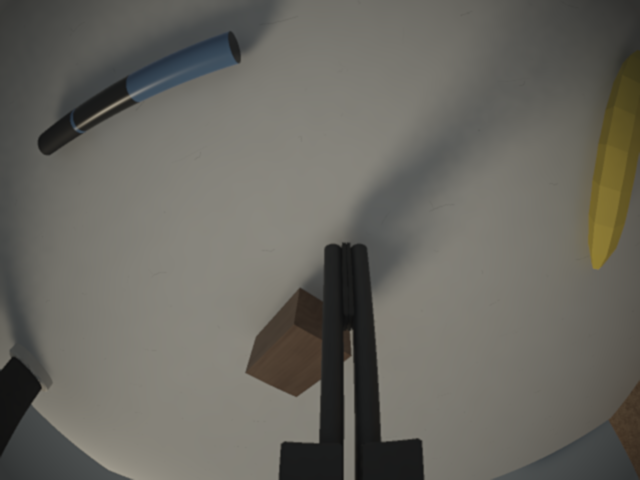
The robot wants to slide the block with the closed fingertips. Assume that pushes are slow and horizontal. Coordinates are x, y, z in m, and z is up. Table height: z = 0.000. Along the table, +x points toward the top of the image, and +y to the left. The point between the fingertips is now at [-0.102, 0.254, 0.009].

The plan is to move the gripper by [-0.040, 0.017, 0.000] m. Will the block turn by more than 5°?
No.
